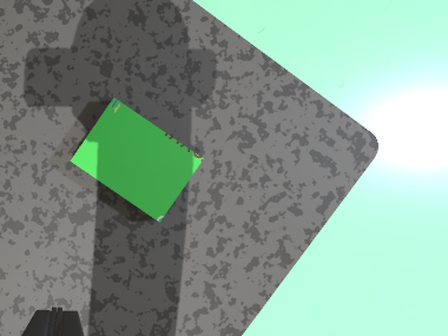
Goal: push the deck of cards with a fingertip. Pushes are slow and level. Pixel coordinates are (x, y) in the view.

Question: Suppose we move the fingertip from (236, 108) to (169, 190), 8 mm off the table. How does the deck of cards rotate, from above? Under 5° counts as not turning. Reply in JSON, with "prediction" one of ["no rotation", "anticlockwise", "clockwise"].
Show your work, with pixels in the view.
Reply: In the view, it goes mostly down.
The center of mass is at (135, 159).
The push's line passes right of the center of mass.
Pushing down, right of the center of mass, turns it clockwise.
Answer: {"prediction": "clockwise"}
